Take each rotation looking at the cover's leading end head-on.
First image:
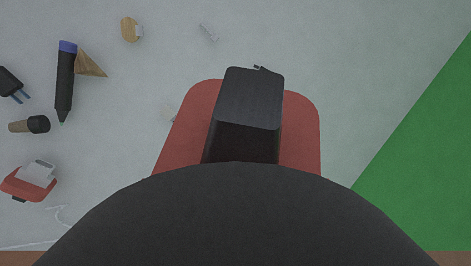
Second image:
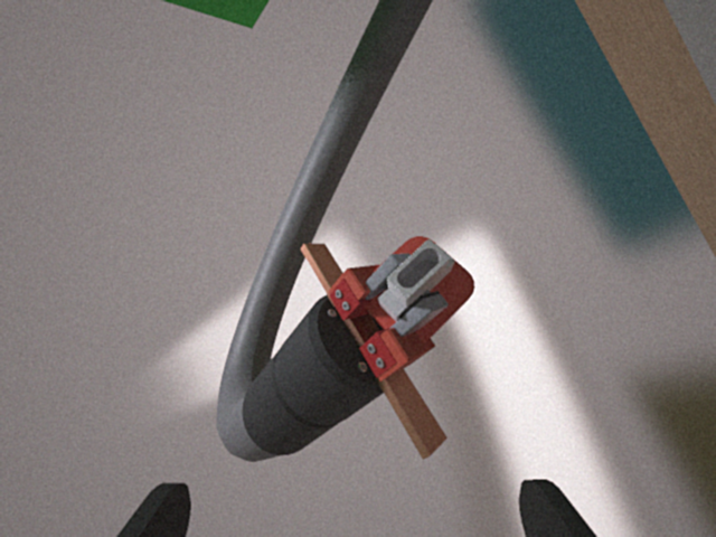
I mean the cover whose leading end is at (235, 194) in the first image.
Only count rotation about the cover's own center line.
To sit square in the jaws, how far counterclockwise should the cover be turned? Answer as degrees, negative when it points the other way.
-11
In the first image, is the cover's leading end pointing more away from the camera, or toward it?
Away
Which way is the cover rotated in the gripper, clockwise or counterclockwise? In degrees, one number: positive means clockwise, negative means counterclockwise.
-11
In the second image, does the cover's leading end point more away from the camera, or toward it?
Toward
